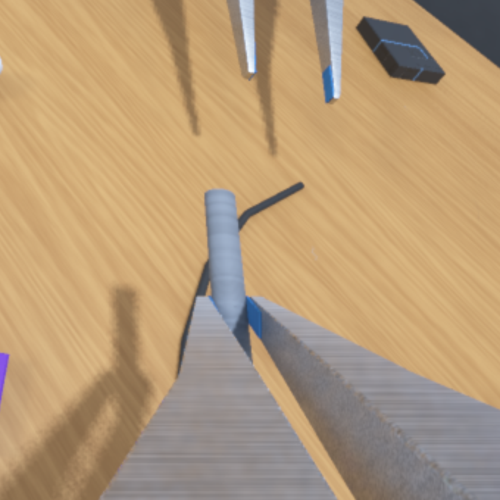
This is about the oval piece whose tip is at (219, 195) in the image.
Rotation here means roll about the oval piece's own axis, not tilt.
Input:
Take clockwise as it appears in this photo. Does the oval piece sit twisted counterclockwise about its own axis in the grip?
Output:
No
